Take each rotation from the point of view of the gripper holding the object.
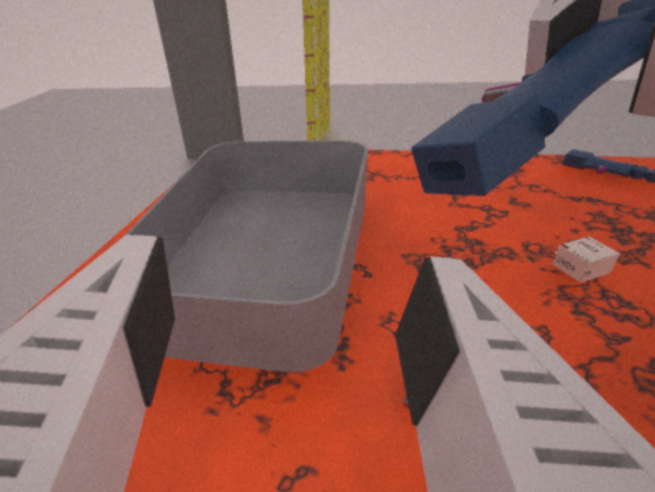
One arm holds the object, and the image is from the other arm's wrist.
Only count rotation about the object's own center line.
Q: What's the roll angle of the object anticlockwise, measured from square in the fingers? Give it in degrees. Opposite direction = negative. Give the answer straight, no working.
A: -17
